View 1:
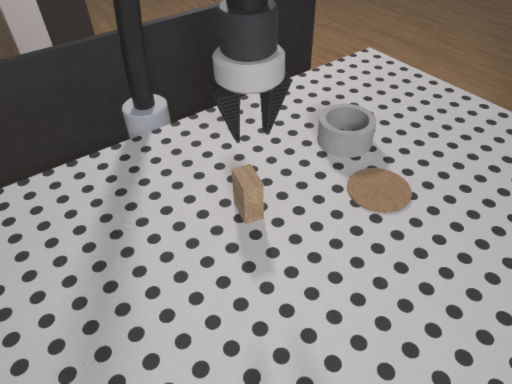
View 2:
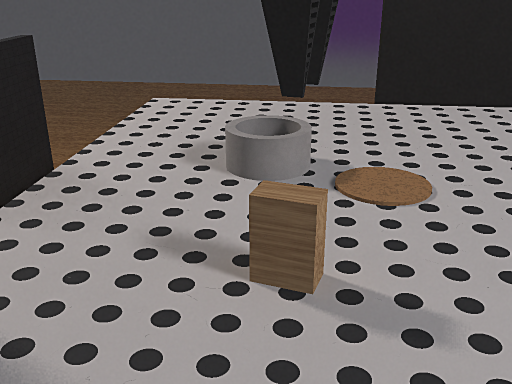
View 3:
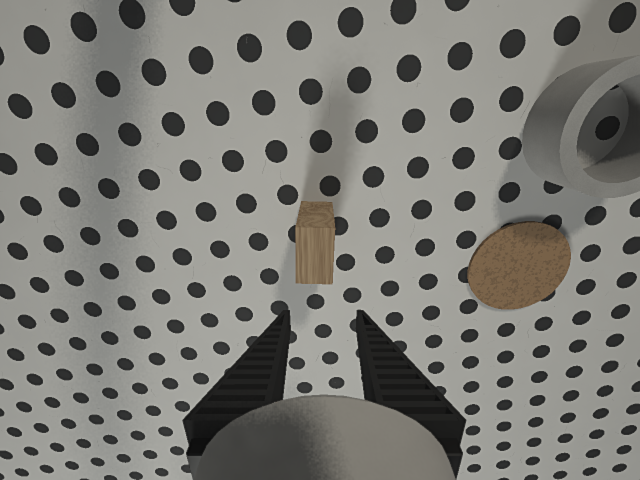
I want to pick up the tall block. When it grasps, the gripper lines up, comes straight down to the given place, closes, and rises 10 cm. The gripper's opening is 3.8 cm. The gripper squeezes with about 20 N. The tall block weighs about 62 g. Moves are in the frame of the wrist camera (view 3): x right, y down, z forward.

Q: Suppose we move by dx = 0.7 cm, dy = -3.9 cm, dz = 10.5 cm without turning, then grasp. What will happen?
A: A finger hits the tall block on the way in.

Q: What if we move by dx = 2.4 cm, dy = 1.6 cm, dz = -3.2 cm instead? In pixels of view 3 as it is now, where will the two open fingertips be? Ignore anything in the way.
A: (335, 370) and (415, 370)

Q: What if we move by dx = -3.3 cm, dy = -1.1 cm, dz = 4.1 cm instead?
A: (249, 289) and (303, 288)

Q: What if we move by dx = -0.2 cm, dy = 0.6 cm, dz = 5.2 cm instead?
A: (294, 309) and (345, 309)

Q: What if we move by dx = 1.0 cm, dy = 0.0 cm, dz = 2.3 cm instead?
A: (308, 310) and (367, 310)
